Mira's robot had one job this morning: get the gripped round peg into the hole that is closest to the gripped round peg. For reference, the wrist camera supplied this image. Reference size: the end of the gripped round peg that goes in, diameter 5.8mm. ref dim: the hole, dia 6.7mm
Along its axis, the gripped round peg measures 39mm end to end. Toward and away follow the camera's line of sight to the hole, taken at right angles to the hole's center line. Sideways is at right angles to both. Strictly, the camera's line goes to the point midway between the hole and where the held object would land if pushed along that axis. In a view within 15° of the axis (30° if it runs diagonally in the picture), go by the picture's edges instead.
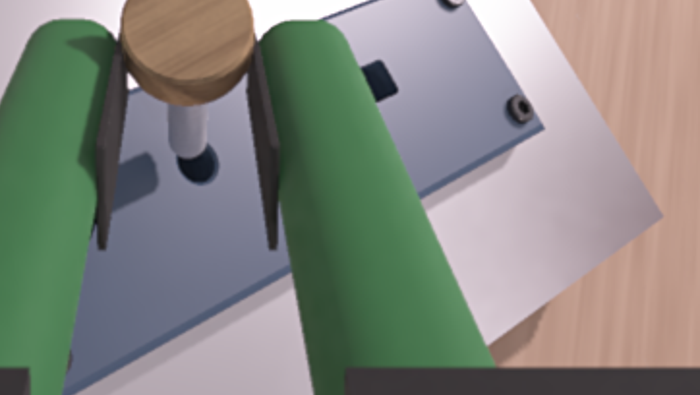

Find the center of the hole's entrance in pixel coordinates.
(197, 161)
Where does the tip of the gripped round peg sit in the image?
(187, 139)
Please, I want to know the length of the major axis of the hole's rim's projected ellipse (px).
43 px
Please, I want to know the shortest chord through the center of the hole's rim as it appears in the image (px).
35 px
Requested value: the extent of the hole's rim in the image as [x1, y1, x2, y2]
[178, 141, 216, 182]
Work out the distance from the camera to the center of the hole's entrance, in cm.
17.7 cm
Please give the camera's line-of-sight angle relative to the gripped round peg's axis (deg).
21°
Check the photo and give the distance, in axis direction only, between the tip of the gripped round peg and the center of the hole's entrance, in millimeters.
5.1 mm
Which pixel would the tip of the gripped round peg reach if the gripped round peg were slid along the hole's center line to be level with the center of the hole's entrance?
(172, 150)
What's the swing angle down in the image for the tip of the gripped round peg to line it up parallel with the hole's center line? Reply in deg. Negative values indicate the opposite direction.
-17
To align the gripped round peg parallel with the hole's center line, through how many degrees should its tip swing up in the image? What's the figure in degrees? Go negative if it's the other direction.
17
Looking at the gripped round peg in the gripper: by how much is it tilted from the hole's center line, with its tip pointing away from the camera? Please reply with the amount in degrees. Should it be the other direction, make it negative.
21
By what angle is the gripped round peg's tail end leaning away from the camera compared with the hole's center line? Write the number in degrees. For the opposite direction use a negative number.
-21
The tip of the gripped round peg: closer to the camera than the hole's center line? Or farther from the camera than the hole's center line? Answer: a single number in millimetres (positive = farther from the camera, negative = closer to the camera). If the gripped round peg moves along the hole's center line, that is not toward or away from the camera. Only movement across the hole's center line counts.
-2.6
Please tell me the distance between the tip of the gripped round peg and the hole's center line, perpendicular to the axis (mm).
4.4 mm
